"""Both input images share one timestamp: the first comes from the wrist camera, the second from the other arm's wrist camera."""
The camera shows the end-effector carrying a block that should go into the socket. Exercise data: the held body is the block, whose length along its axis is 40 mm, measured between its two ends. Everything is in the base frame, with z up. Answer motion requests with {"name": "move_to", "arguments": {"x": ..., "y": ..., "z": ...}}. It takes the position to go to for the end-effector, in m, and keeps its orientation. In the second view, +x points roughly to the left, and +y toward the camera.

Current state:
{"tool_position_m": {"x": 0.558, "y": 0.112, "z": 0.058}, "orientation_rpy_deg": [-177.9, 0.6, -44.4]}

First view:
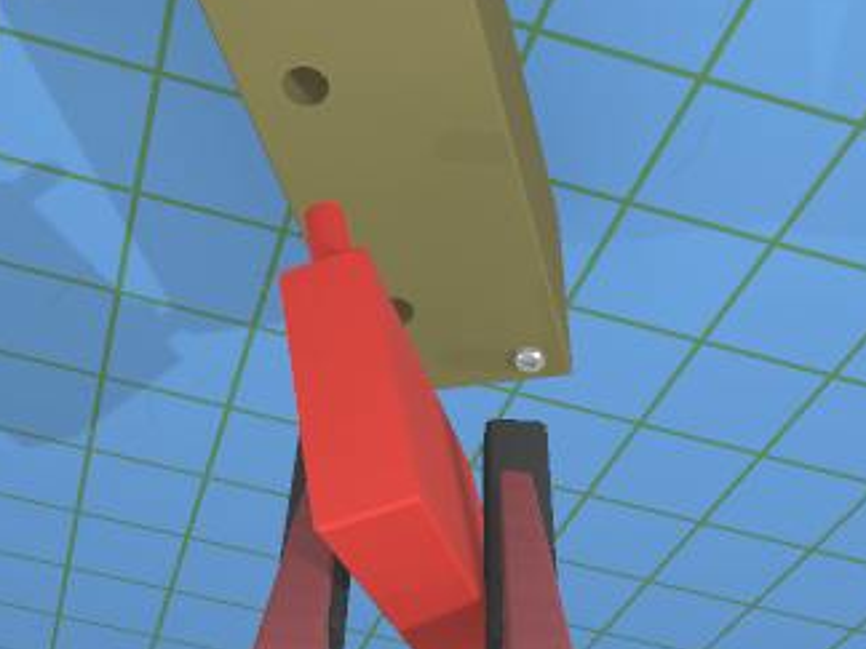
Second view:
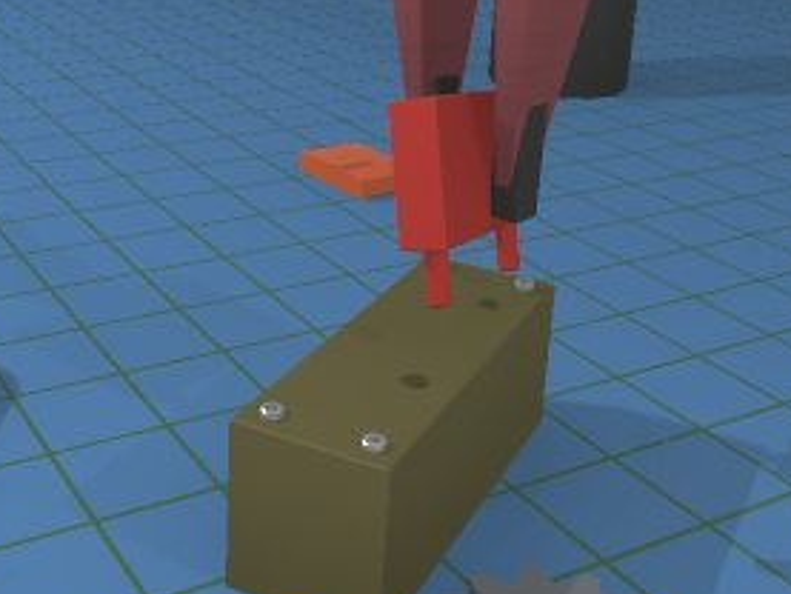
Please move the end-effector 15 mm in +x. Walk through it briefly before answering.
Now at {"x": 0.558, "y": 0.112, "z": 0.058}
Move by {"x": 0.015, "y": 0.000, "z": 0.000}
x: 0.558 + 0.015 = 0.573
y: 0.112 + 0.000 = 0.112
z: 0.058 + 0.000 = 0.058
=> {"name": "move_to", "arguments": {"x": 0.573, "y": 0.112, "z": 0.058}}
